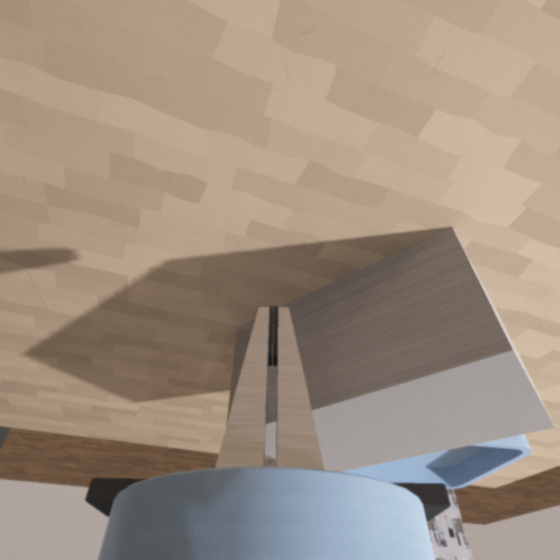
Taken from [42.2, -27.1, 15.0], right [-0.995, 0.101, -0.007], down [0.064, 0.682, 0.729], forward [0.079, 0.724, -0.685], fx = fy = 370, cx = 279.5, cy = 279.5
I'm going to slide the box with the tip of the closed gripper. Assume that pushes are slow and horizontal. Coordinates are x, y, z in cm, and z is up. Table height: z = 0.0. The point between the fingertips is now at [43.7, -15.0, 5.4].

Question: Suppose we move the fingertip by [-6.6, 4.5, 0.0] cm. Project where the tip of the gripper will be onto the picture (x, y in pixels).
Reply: [416, 360]

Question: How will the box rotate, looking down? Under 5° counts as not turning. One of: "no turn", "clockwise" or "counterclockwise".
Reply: clockwise
